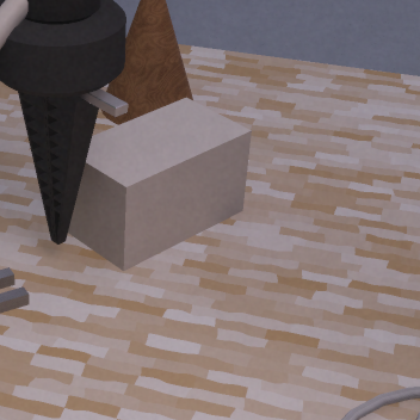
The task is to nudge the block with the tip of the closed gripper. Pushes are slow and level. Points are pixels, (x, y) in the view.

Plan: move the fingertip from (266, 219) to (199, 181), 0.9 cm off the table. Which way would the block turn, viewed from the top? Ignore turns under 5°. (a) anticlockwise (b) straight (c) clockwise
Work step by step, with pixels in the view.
In the view, it goes mostly left.
The center of mass is at (156, 180). Projected to the push's height, it's at (154, 208).
The push's line passes above the center of mass.
Pushing left, above the center of mass, turns it counterclockwise.
Answer: a
